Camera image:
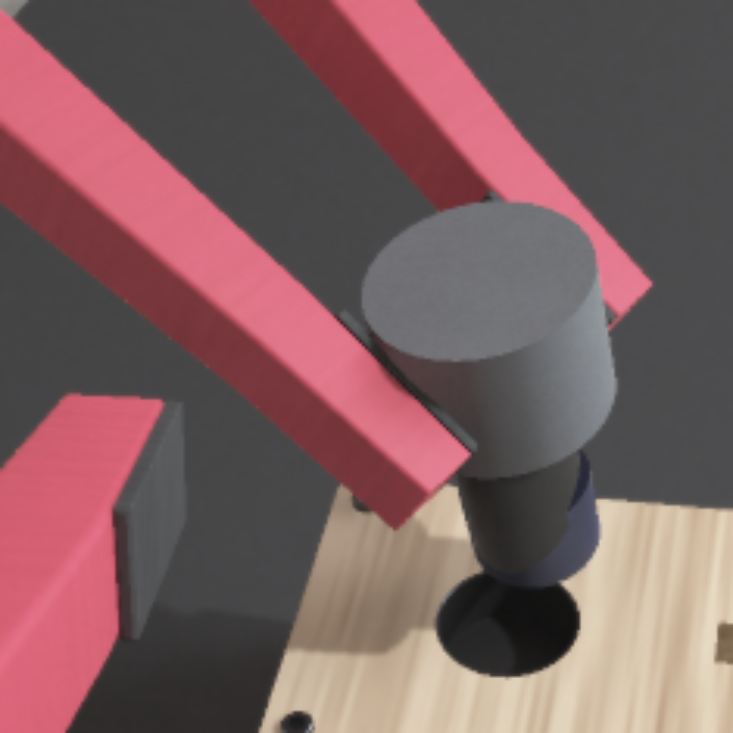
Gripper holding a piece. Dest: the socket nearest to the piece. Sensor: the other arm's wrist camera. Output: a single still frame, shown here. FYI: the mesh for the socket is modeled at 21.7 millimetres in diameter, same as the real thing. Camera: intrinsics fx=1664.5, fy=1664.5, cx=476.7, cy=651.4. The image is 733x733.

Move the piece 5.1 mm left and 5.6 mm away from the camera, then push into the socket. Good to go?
Not yet. That move goes the wrong way. Swing the piece's back end 7 degrees right and 2 degrees away from the camera, pivoting on its leading end. Shift the piece 5.1 mm left and 5.6 mm towards the camera. Then push it straight in.

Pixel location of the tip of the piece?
(537, 541)

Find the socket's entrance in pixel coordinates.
(507, 621)

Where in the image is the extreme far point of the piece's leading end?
(535, 496)

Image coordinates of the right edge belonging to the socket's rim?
(578, 618)

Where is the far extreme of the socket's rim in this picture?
(505, 569)

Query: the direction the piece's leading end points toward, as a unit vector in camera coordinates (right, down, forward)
[0.18, 0.60, 0.78]

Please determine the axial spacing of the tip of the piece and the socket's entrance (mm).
11.5

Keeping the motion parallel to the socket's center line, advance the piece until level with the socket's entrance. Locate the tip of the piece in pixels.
(539, 592)

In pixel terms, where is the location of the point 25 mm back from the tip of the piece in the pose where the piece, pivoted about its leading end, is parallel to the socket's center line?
(533, 416)
